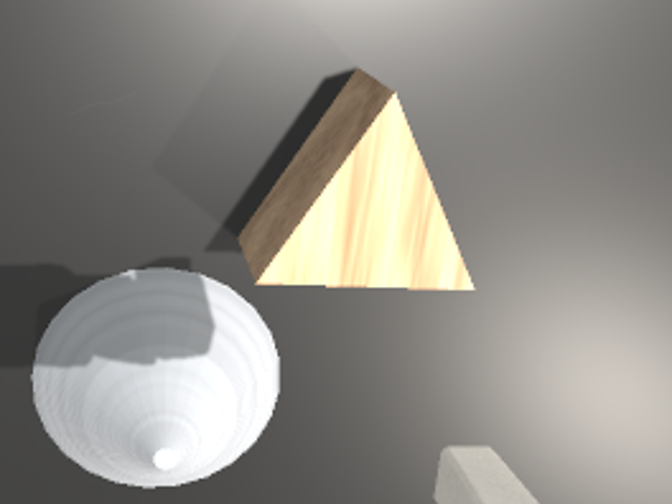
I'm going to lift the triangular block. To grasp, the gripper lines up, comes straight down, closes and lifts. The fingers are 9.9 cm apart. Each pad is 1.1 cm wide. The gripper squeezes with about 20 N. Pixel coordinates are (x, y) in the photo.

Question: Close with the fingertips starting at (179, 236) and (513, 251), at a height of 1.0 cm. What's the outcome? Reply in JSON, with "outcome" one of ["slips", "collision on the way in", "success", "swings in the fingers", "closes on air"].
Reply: {"outcome": "success"}
